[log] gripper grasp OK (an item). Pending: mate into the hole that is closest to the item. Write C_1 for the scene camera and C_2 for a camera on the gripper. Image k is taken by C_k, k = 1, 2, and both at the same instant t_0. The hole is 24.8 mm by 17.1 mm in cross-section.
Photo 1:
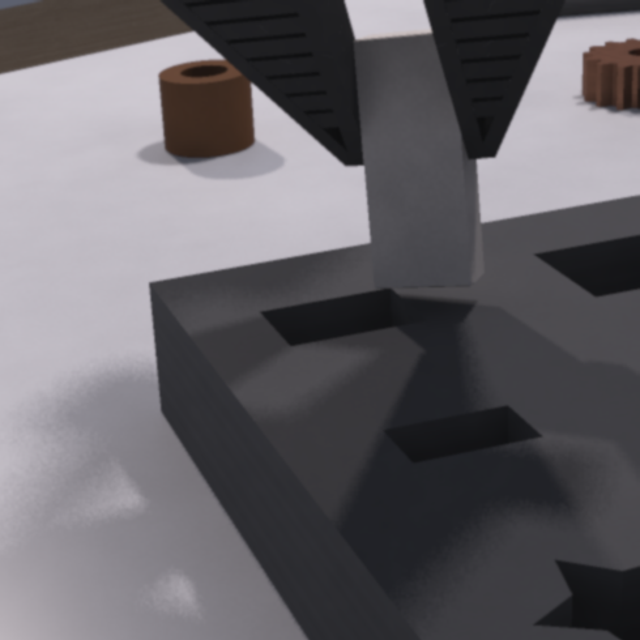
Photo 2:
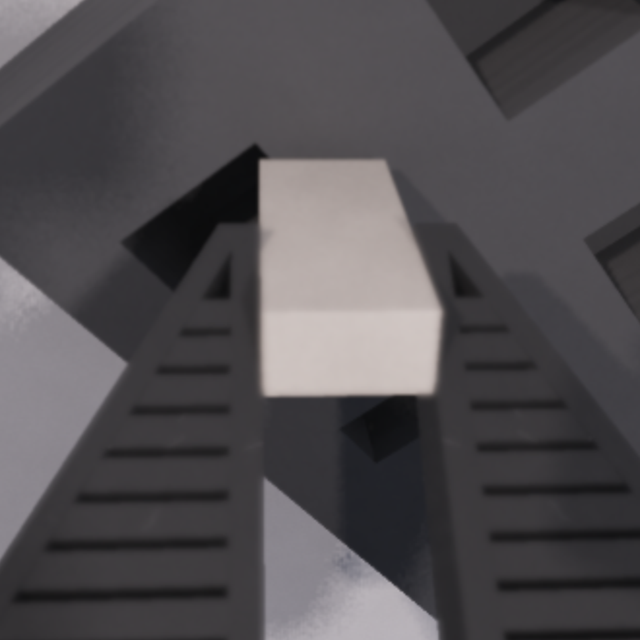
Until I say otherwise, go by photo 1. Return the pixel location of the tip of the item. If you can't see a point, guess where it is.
[429, 281]
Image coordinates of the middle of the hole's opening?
[342, 316]
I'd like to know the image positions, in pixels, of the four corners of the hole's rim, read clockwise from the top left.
[259, 311], [390, 287], [428, 320], [290, 346]
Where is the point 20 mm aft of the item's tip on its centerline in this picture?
[420, 167]
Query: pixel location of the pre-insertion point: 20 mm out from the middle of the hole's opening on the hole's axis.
[337, 206]
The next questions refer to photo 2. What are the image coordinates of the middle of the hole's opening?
[224, 232]
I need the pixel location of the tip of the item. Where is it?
[321, 191]
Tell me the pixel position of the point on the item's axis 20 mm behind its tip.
[332, 253]
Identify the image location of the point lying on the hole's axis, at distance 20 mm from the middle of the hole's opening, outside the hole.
[234, 316]
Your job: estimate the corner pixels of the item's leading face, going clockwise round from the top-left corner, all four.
[259, 159], [384, 159], [380, 221], [259, 222]
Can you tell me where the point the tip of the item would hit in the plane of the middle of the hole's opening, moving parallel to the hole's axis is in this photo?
[316, 177]
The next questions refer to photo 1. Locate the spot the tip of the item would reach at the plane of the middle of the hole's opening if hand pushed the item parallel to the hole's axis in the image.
[429, 303]
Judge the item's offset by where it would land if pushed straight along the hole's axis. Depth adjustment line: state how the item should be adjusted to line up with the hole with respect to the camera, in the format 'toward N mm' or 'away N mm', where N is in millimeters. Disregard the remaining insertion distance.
toward 4.3 mm
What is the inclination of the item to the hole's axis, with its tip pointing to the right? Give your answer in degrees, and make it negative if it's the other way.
3
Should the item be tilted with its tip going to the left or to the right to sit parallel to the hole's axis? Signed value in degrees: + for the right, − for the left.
-3
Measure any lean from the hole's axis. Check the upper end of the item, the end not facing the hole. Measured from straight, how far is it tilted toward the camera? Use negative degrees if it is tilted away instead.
-9°
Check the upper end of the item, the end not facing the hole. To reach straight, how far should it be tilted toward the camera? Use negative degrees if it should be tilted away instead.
9°
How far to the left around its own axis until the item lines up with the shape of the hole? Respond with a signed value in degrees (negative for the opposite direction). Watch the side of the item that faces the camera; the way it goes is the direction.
-38
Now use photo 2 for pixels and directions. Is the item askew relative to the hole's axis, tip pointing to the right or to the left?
right
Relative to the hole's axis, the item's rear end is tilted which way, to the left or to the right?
left
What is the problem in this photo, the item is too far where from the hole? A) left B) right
B
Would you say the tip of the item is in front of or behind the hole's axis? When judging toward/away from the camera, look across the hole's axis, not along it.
in front
